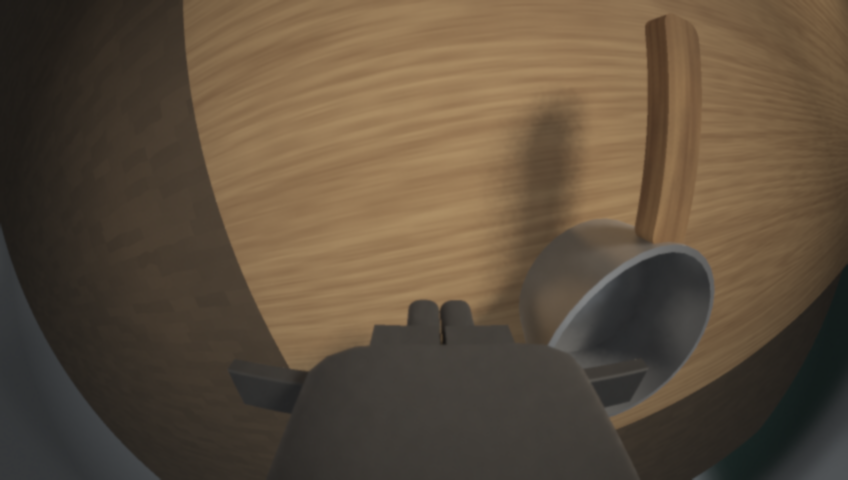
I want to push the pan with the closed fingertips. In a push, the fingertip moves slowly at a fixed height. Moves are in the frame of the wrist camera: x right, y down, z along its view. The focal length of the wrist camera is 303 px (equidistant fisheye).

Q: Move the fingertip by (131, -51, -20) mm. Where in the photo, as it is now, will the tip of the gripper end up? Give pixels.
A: (698, 196)

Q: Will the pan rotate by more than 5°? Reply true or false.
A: true

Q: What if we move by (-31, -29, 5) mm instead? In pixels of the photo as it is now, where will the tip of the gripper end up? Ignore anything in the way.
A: (366, 240)
